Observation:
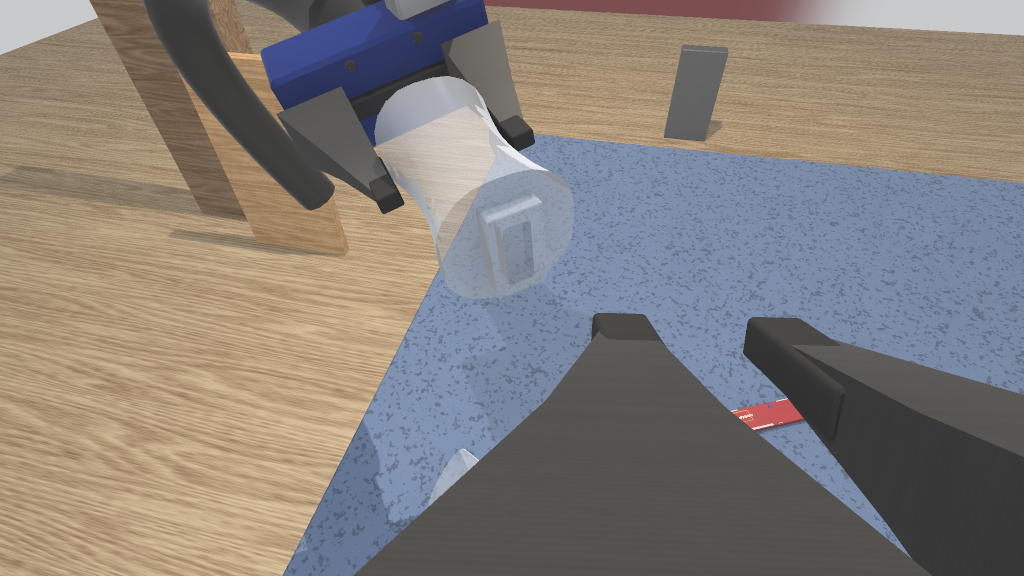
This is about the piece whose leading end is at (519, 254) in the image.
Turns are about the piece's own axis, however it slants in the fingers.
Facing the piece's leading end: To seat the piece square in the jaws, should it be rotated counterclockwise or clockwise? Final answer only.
counterclockwise
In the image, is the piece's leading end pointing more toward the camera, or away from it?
toward
